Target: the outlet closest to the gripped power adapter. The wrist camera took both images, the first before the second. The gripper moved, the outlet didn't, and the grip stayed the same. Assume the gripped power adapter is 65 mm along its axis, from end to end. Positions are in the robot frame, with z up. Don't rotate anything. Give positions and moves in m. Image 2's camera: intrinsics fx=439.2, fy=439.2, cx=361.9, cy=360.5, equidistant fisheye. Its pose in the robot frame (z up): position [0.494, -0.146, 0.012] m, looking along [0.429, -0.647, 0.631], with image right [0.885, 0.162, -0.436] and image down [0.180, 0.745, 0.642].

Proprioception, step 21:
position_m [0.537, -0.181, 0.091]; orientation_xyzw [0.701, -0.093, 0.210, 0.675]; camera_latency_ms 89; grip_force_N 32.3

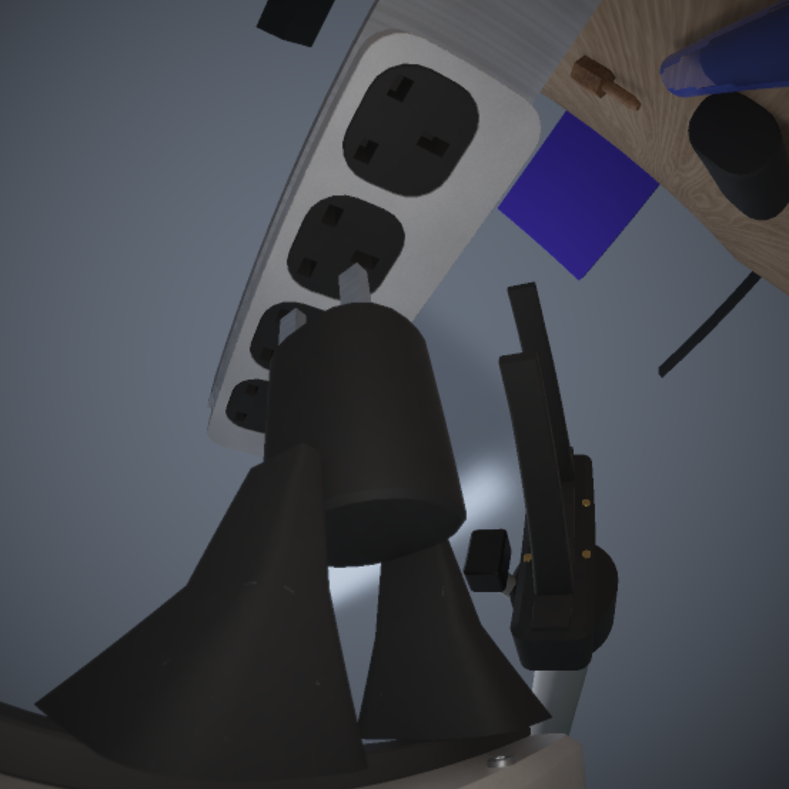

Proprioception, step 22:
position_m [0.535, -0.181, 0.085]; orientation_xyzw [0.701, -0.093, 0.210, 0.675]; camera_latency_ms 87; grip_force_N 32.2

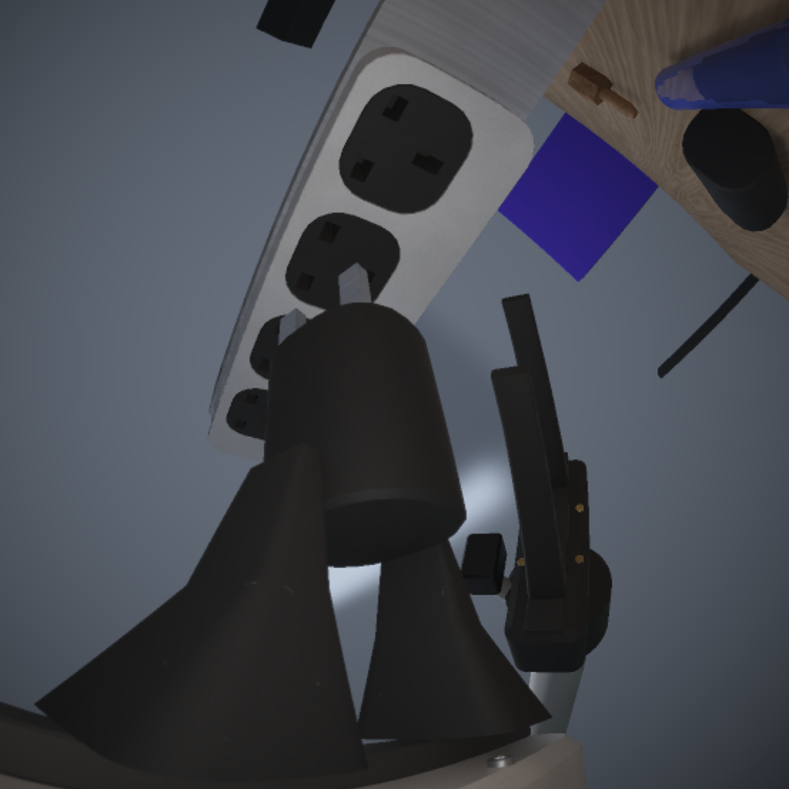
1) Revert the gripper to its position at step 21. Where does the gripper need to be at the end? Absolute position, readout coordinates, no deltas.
[0.537, -0.181, 0.091]

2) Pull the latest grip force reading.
32.2 N
